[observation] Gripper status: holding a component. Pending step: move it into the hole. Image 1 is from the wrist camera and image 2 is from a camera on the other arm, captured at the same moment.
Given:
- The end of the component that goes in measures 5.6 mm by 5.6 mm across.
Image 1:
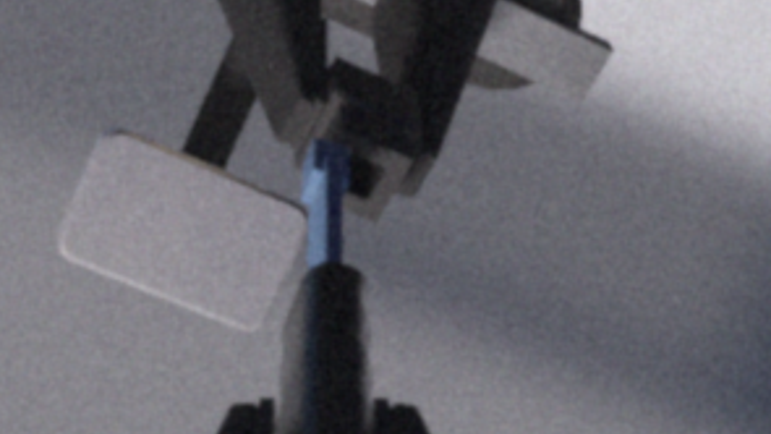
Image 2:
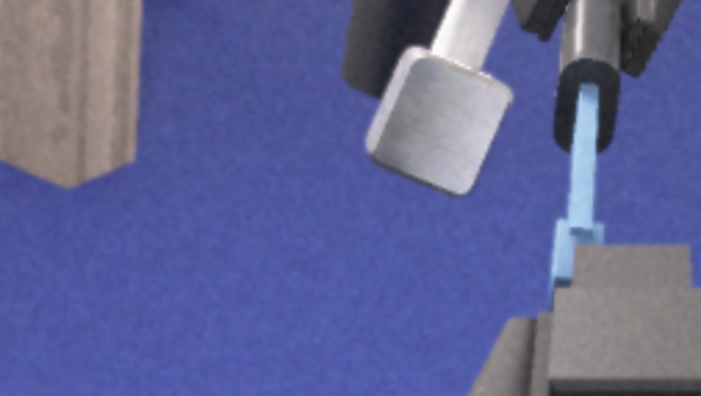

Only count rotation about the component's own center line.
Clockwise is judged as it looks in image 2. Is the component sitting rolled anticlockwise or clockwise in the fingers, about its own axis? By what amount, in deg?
18° anticlockwise
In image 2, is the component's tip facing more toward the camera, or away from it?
toward
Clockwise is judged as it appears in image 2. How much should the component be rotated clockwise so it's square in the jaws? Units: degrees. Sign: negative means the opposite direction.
+18
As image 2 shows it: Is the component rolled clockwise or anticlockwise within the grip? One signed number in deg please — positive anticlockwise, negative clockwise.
+18
